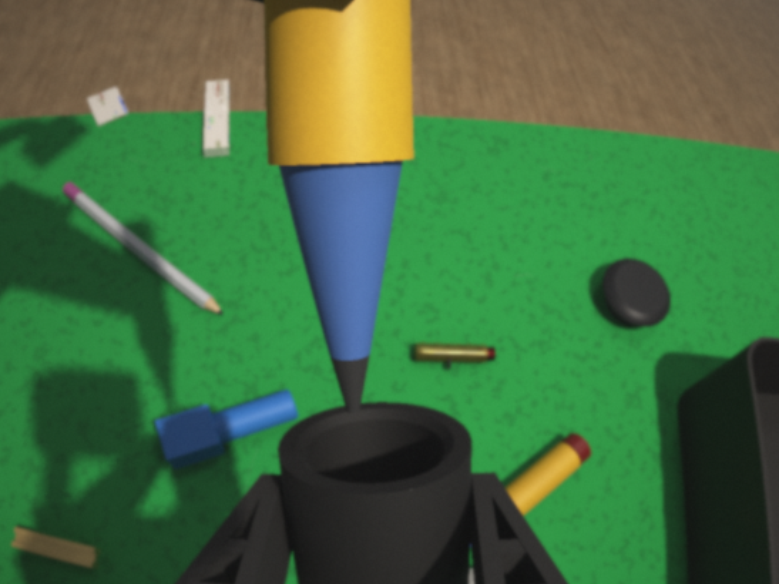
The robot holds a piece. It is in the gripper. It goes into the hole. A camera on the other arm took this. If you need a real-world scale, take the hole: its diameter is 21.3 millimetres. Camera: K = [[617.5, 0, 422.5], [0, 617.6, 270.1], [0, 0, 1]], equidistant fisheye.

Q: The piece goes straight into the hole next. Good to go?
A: Not yet. Shift the piece 3 mm to the right and 8 mm away from the viewer. Then push it straight in.
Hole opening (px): [374, 441]
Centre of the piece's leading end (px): [353, 410]
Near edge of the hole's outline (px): [378, 477]
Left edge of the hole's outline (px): [304, 445]
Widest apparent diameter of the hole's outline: 140 px
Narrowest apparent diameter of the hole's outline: 66 px
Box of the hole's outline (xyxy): [304, 412, 444, 477]
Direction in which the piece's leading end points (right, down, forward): [0.02, 0.98, 0.21]
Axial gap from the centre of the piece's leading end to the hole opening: 9 mm
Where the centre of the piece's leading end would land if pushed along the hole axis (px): [357, 470]
